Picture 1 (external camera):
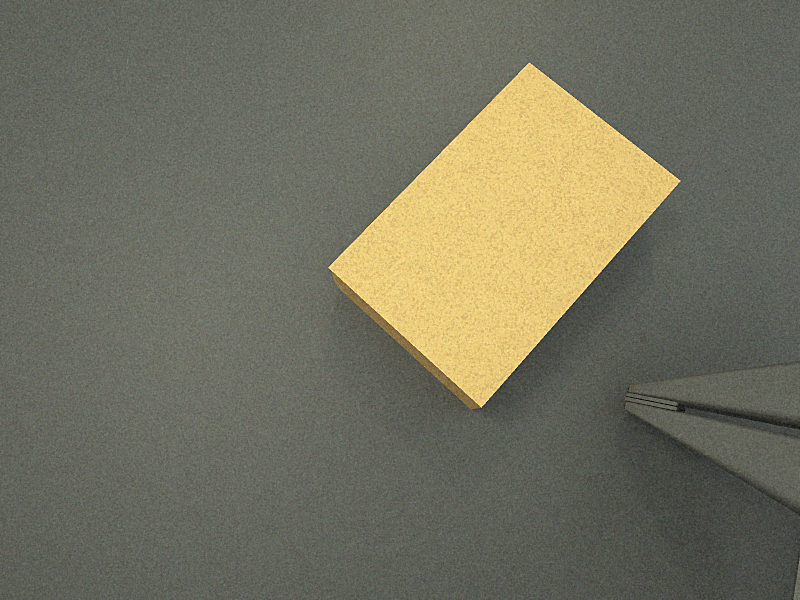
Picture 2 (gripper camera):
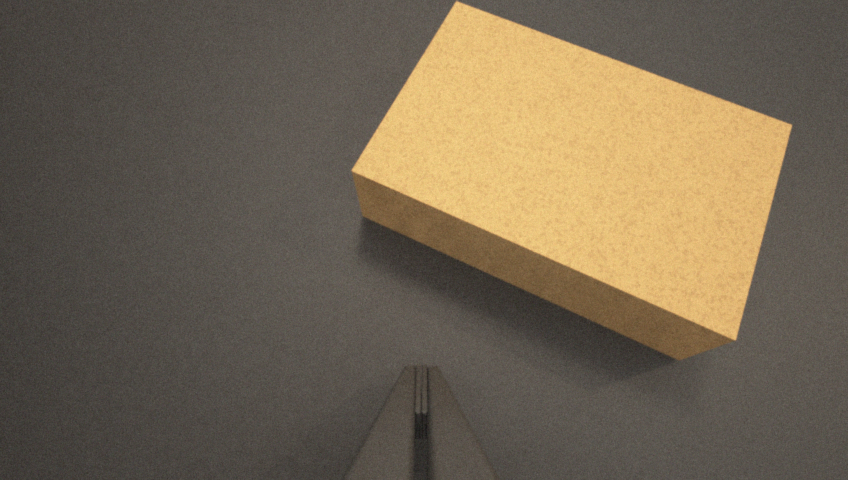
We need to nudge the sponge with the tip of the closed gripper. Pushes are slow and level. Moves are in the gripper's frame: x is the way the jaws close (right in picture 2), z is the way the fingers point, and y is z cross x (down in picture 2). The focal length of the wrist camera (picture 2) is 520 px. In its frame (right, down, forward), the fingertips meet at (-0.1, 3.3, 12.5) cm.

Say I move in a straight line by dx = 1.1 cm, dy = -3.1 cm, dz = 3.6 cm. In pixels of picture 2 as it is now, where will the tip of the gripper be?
(463, 199)

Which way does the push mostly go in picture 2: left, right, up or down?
up

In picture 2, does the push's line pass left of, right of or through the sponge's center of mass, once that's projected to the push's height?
Left of it

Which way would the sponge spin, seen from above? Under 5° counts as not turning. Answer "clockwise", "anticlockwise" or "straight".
clockwise
